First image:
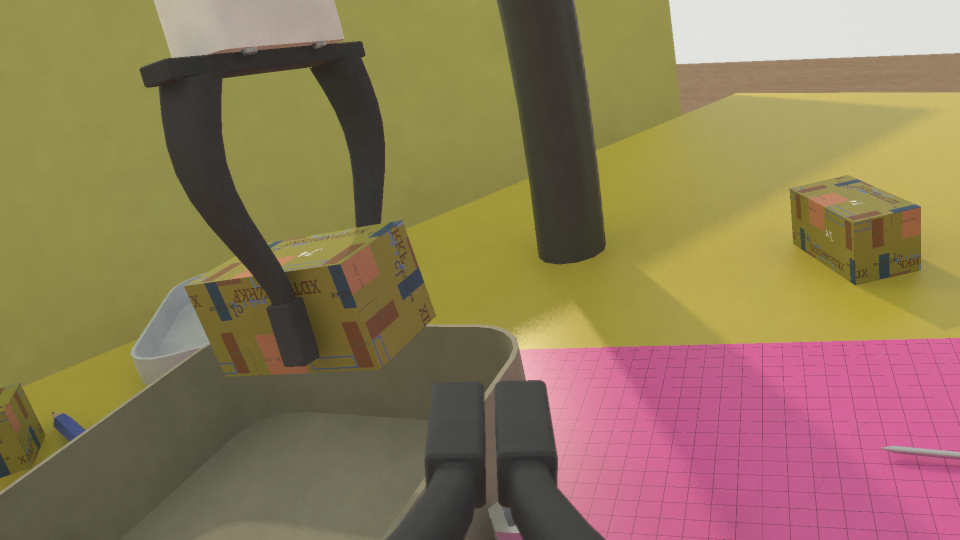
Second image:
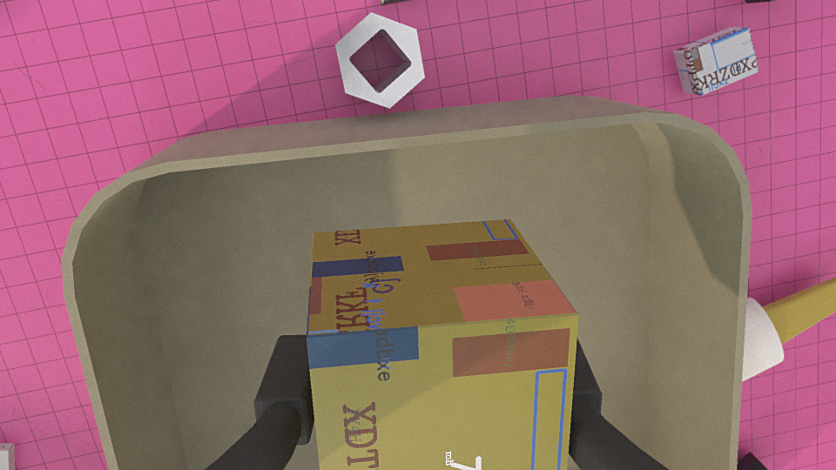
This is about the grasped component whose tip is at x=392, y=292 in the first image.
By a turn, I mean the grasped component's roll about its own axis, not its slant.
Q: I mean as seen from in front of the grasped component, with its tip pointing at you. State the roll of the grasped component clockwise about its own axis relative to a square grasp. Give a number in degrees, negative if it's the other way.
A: -7
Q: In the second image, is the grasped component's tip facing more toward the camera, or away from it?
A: Toward
